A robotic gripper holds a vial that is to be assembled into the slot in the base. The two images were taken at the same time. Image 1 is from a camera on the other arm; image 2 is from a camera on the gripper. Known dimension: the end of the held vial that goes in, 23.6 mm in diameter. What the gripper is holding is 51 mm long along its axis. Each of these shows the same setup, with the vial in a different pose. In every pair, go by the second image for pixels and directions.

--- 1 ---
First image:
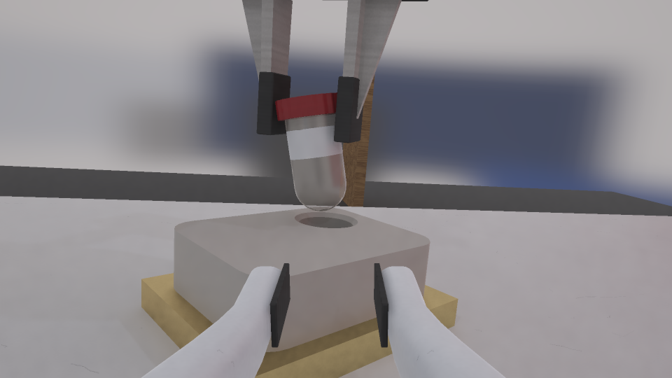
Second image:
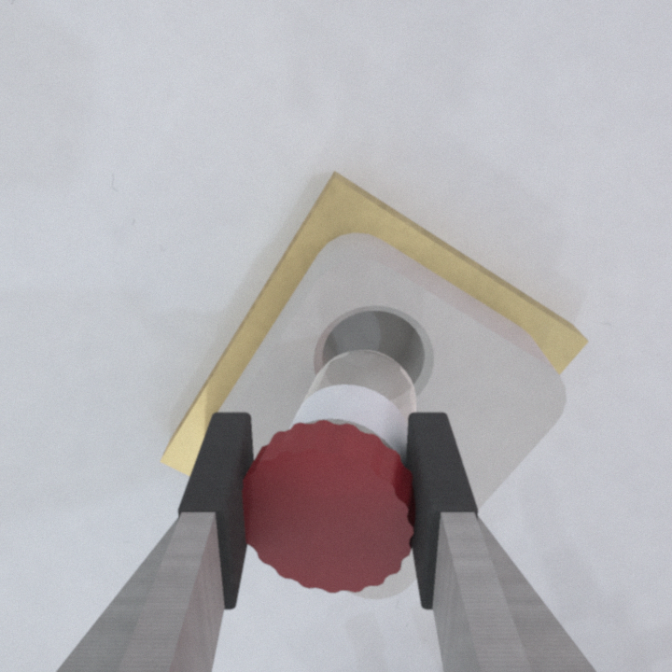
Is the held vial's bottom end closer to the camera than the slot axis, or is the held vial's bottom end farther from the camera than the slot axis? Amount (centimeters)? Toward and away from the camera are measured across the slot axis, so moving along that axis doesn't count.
farther, 0.19 cm
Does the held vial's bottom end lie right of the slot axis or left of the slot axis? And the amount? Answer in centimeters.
left, 0.12 cm
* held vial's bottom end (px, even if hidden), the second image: (370, 378)
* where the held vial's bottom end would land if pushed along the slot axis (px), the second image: (369, 369)

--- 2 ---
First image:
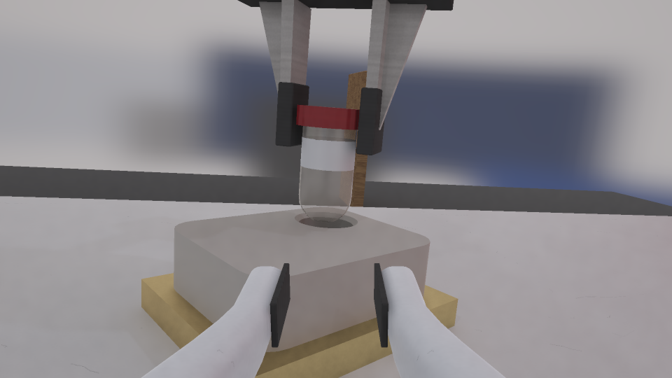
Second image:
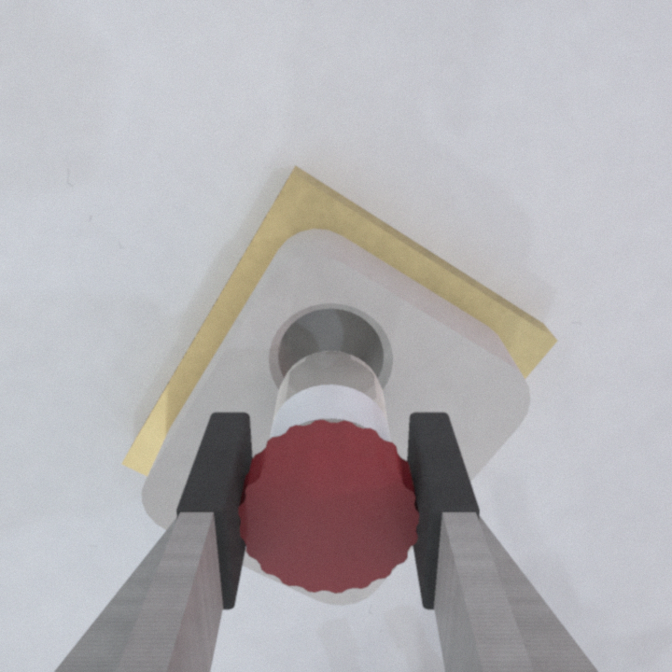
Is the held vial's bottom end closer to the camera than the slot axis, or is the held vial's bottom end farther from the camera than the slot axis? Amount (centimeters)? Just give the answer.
farther, 0.47 cm
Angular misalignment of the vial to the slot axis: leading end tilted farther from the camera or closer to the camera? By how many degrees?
0°
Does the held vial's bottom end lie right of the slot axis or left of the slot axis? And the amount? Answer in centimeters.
right, 0.01 cm
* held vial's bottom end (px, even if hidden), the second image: (331, 379)
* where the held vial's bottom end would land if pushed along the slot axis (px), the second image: (331, 379)

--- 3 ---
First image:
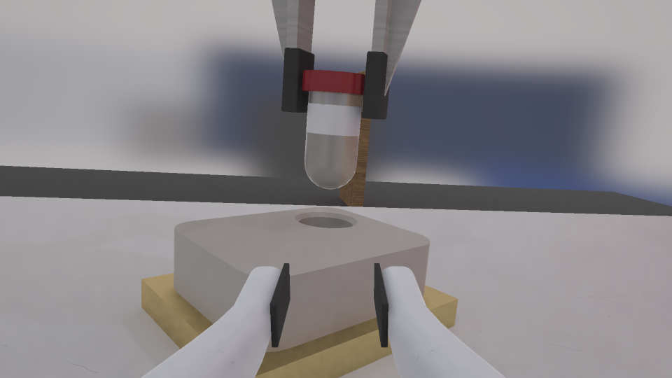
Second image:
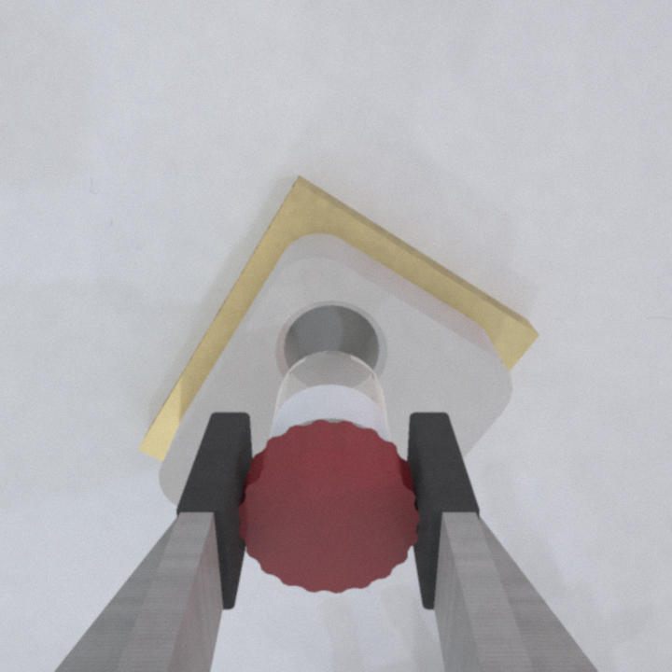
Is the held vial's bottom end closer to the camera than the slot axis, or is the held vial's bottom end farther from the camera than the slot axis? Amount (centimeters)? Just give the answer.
0.00 cm
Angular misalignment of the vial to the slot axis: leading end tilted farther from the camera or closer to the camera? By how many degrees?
0°
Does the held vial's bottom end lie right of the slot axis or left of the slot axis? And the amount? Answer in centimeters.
0.00 cm
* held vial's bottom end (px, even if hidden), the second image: (331, 379)
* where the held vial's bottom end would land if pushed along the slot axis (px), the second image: (331, 353)

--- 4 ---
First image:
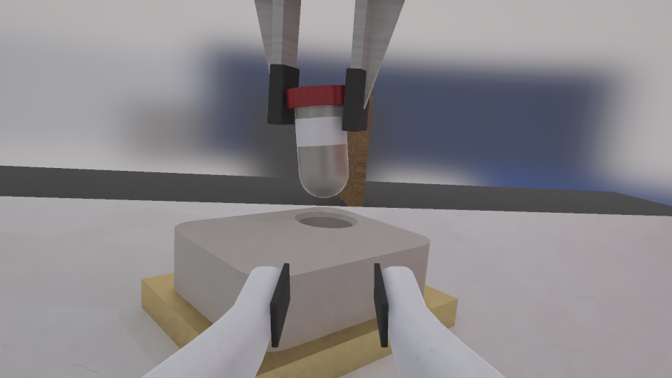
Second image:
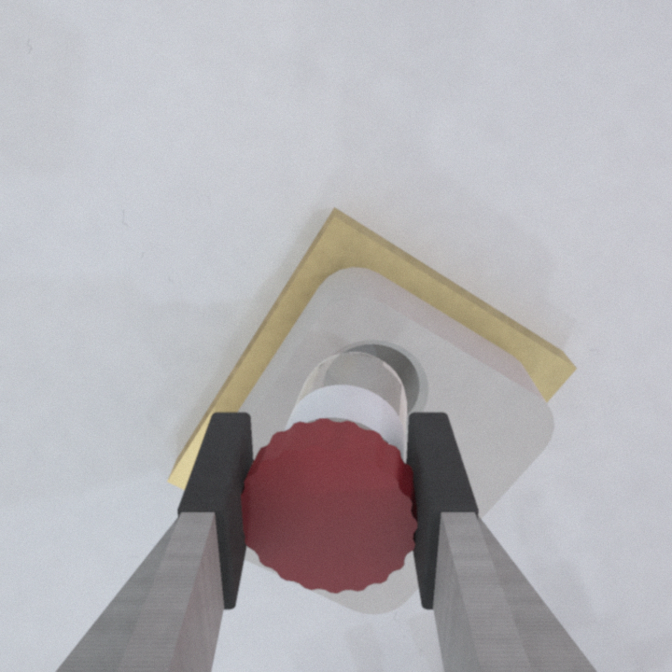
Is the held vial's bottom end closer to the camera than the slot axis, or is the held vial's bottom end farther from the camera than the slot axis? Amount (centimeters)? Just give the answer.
closer, 0.81 cm
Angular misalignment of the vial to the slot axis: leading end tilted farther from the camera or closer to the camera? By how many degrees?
farther, 1°
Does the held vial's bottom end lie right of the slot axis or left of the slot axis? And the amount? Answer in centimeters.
left, 0.28 cm
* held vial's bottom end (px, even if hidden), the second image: (358, 381)
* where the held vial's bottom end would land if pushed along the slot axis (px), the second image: (357, 364)
